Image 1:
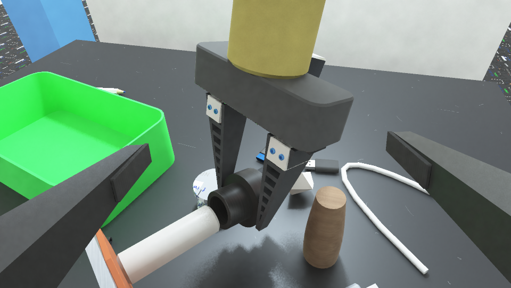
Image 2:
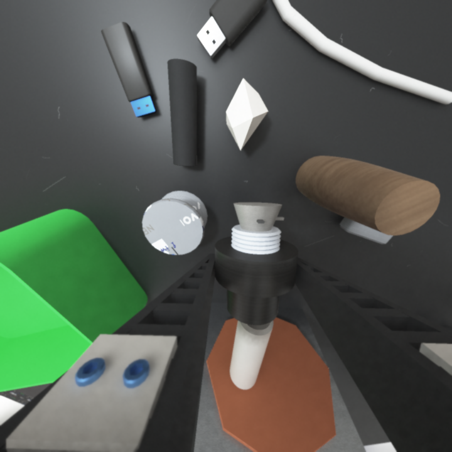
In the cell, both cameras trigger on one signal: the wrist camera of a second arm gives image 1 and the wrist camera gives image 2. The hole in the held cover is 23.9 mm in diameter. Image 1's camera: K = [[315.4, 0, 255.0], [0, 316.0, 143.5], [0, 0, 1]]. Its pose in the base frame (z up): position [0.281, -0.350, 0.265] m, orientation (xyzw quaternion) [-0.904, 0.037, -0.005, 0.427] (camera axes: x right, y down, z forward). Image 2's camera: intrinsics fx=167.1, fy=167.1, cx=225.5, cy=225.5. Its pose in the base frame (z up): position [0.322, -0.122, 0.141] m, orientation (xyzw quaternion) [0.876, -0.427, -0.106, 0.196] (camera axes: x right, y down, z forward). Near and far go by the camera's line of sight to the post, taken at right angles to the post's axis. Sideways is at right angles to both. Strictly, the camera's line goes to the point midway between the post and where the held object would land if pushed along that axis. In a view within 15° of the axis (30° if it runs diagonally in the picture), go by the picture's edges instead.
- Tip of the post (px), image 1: (213, 216)
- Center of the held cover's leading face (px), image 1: (218, 210)
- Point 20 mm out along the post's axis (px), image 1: (234, 204)
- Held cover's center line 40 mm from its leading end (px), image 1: (256, 193)
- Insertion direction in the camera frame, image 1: [-0.79, 0.40, -0.46]
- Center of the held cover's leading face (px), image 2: (251, 305)
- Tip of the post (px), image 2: (256, 315)
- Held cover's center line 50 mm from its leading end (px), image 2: (255, 228)
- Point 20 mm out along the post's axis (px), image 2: (261, 293)
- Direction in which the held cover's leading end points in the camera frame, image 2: [-0.02, 0.98, 0.21]
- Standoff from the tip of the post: 6.9 mm
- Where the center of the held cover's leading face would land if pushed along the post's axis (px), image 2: (250, 313)
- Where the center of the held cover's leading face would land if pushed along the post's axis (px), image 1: (211, 215)

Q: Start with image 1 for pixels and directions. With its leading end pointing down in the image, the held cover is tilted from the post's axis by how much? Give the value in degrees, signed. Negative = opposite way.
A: -5.1

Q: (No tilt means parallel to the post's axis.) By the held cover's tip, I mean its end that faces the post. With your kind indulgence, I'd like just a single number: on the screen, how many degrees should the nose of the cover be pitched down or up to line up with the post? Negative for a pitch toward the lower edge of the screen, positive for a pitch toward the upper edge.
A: -5.1°

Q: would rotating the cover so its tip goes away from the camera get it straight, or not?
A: yes

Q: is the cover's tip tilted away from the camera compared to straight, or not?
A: no

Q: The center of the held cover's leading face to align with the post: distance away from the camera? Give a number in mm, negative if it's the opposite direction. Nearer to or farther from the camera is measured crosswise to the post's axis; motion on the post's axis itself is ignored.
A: -3.6
